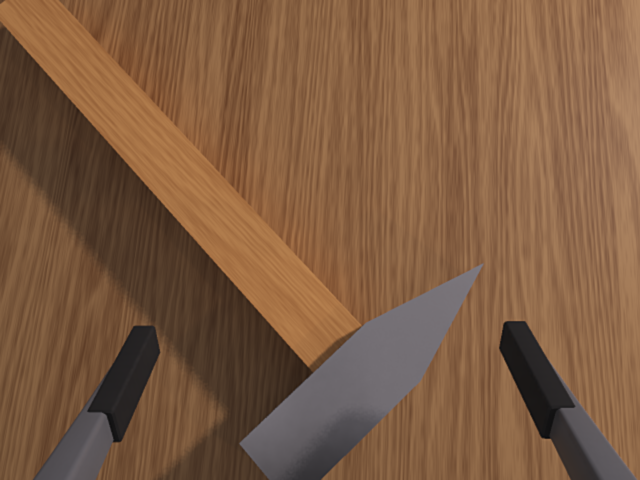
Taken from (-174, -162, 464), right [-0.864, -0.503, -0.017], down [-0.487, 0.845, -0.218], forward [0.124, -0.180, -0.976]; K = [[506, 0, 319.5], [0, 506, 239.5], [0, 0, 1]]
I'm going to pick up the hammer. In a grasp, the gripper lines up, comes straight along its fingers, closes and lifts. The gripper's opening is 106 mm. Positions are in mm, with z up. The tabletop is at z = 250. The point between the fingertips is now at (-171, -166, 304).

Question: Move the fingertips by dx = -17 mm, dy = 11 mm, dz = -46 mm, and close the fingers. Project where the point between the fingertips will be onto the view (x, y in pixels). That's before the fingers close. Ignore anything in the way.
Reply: (352, 386)

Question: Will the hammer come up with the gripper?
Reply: Yes.

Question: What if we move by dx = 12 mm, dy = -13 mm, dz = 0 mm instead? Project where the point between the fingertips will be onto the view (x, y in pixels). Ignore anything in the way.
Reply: (317, 281)

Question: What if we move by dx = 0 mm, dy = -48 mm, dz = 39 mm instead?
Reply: (423, 165)

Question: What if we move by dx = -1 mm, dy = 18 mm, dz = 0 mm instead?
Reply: (302, 389)

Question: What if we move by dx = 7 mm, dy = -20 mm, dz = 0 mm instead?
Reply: (340, 269)

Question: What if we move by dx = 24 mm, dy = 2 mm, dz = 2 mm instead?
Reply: (258, 301)

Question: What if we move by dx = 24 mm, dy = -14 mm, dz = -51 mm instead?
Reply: (296, 281)

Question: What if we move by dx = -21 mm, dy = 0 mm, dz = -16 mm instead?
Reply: (383, 369)
